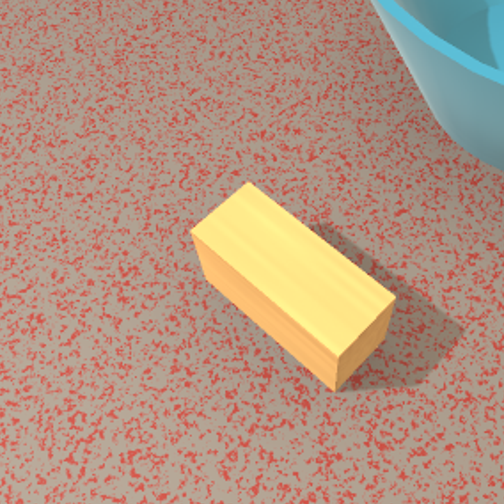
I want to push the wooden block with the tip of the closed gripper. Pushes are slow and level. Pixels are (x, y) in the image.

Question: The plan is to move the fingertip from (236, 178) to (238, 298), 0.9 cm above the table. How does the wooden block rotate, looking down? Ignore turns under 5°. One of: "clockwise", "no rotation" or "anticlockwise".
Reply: anticlockwise
